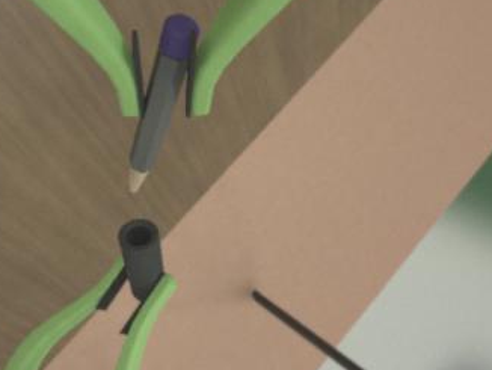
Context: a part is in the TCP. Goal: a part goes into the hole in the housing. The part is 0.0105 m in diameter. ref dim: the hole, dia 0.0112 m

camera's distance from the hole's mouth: 19.6 cm
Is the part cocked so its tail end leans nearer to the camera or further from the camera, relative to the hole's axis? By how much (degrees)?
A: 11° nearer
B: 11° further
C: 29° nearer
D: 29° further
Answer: A
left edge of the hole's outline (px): [125, 236]
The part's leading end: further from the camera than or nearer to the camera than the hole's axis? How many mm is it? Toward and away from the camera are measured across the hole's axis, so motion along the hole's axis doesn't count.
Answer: further, 14.1 mm
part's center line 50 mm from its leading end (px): [154, 118]
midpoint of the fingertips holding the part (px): [165, 107]
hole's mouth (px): [138, 234]
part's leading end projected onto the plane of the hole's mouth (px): [133, 210]
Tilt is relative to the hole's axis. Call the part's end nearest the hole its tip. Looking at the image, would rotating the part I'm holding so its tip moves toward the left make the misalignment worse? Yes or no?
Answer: Yes
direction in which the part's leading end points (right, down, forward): [-0.24, 0.50, 0.83]
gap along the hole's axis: 8.8 mm
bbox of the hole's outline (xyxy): [125, 224, 151, 244]
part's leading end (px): [130, 197]
